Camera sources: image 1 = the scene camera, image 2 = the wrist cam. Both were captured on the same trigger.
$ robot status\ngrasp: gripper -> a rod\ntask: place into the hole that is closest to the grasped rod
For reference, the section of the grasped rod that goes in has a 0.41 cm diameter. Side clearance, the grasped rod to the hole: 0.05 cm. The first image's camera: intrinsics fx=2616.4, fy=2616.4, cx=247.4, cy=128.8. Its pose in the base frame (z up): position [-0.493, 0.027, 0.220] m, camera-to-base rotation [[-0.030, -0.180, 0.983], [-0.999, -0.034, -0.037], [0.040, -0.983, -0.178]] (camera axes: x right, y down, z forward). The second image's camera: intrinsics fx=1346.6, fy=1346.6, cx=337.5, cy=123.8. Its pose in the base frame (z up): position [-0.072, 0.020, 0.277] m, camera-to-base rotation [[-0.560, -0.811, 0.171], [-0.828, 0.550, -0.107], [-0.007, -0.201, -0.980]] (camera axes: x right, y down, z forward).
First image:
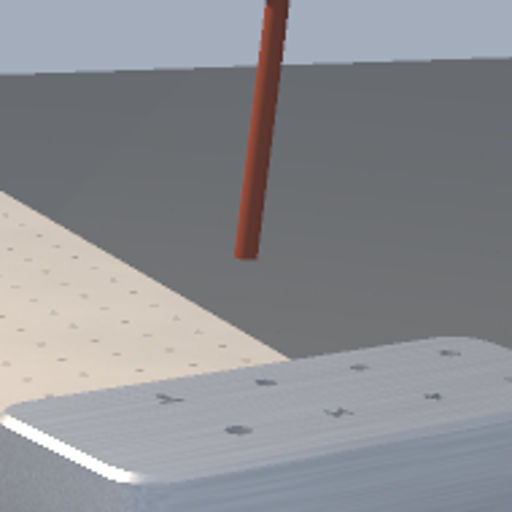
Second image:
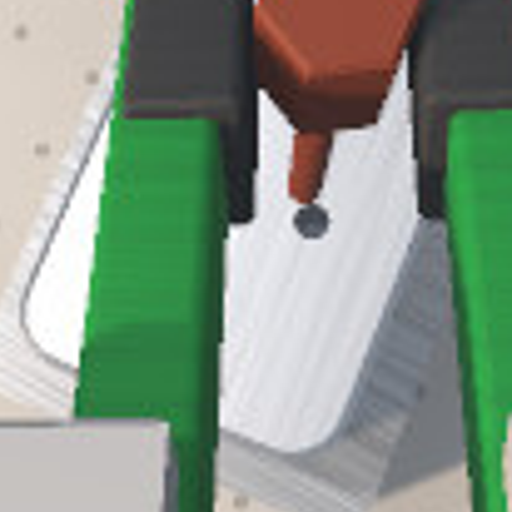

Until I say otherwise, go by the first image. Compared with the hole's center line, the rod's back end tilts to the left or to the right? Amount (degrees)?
5° right

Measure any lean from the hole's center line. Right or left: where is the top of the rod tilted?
right
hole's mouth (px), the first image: [238, 430]
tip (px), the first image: [245, 257]
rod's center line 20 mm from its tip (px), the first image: [259, 145]
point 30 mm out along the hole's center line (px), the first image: [245, 264]
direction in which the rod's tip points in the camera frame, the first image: [-0.12, 0.98, 0.18]
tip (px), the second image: [304, 187]
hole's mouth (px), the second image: [311, 221]
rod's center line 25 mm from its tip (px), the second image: [314, 139]
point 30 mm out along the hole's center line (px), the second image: [305, 189]
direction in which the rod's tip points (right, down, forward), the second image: [-0.06, 0.24, 0.97]
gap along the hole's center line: 31.3 mm
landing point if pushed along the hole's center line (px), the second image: [311, 221]
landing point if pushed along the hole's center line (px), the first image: [238, 430]
